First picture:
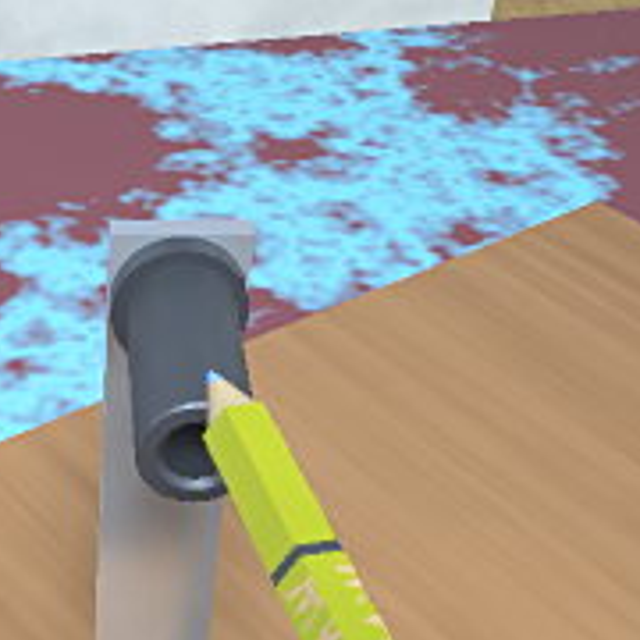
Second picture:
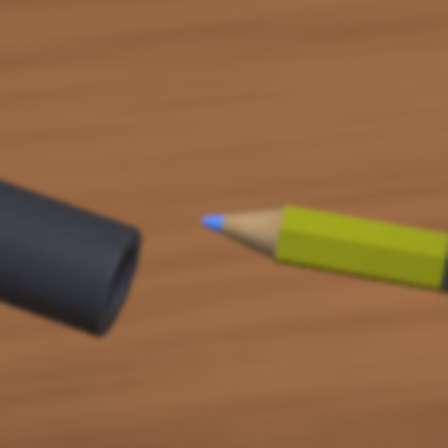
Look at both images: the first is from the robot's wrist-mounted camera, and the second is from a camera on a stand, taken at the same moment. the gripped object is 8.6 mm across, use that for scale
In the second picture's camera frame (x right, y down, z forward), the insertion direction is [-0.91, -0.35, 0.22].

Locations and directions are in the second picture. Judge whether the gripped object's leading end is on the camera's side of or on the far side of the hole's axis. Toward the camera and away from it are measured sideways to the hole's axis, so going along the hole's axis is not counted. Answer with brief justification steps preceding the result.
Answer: The second picture: leading end at [202, 220], hole at [120, 283]
The first picture: leading end at [211, 375], hole at [198, 455]
Let g be the gap along the axis, d the offset away from the second picture's camera, and s the offset downward in the second picture
s ≈ -12.1 mm
In the second picture it looks 7.7 mm out along the axis: 0.98 g + 0.2 d = 7.7
In the first picture it looks -9.0 mm out along the axis: 0.63 g + 0.69 d + 0.37 s = -9.0
Solving: g = 11.3 mm, d = -16.9 mm
So: Camera's side
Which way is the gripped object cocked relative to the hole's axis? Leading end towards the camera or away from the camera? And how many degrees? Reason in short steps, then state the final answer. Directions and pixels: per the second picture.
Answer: If it were straight, the gripped object would be seen about 79° from end-on
It's seen about 88° from end-on
Its tail end leans 88 - 79 = 9° away from the camera, so its leading end points towards the camera
So: Towards, 9°
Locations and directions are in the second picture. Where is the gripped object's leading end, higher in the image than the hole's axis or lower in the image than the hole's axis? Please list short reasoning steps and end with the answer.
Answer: Leading end at [202, 220], hole at [120, 283]
Gap along the axis ≈ 11.2 mm
Pushed straight in, it lands at [127, 194]
Its miss has a component of 86.8 px up in the image
Scale that way ≈ 7.16 px/mm
Offset = 86.8 / 7.16 = 12.1 mm
So: Higher
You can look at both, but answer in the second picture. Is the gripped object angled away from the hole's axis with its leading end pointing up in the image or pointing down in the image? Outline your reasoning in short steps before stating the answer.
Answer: Leading end at [202, 220]
30 mm back along its center line: [417, 258]
If it were straight, that would be at [406, 292]
The difference has a component of 35.7 px up in the image
At about 7.37 px/mm, that's 35.7 / 7.37 = 4.8 mm
Its tail end leans asin(4.8 / 30) = 9° that way, so its leading end points down in the image
So: Down
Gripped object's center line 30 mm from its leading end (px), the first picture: [298, 545]
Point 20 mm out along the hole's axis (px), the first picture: [211, 558]
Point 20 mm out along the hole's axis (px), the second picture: [250, 330]
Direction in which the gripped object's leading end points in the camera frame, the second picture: [-0.98, -0.19, 0.10]
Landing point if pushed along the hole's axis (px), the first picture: [203, 320]
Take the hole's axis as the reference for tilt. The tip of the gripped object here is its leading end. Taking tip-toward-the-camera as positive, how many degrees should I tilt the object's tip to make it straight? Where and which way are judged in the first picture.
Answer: -3 degrees
